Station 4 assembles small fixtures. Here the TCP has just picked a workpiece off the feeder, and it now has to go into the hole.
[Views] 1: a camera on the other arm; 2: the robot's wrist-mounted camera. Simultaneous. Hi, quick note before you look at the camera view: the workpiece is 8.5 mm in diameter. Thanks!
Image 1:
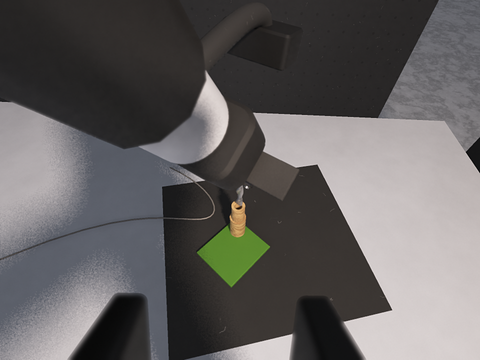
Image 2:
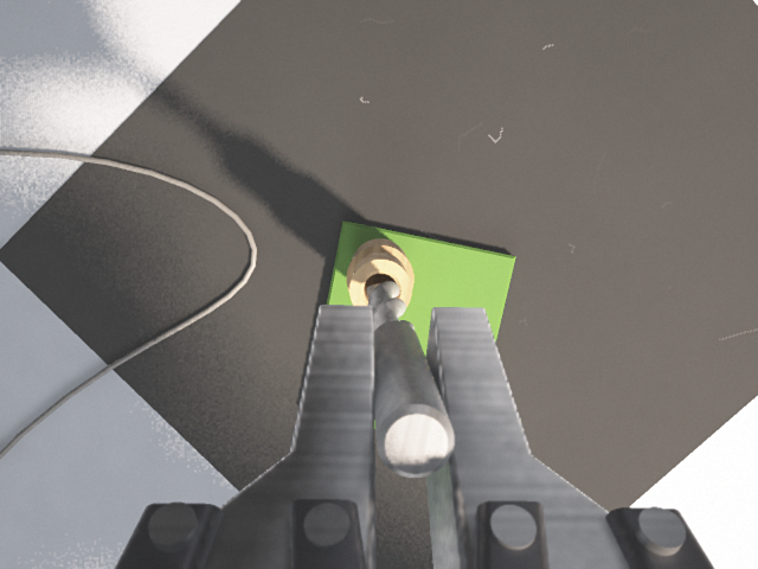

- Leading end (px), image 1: (239, 203)
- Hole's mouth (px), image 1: (238, 205)
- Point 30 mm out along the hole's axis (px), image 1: (238, 190)
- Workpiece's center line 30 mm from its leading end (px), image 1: (239, 189)
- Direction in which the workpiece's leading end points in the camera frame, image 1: [-0.03, 0.59, 0.81]
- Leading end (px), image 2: (382, 291)
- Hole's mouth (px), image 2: (380, 290)
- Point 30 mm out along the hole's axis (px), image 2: (381, 309)
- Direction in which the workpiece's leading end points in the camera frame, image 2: [-0.03, -0.16, 0.99]
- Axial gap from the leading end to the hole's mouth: 5 mm
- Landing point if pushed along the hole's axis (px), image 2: (382, 288)
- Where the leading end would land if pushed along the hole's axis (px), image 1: (238, 205)
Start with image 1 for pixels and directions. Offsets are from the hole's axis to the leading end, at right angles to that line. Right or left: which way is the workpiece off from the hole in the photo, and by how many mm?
Right, 1 mm
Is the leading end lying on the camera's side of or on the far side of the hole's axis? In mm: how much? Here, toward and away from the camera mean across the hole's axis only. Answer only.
0 mm
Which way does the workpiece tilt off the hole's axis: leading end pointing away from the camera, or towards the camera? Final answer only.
Away
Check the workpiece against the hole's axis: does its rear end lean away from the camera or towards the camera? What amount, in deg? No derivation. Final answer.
Towards, 3°
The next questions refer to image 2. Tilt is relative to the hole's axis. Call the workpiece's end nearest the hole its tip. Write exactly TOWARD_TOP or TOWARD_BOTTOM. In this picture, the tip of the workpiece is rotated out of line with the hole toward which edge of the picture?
TOWARD_TOP
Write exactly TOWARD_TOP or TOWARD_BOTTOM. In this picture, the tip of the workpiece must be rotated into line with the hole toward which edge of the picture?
TOWARD_BOTTOM
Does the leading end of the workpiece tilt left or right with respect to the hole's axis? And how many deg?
Left, 2°
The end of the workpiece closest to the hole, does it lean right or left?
It leans left.
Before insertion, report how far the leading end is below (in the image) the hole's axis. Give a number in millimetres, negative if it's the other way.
0
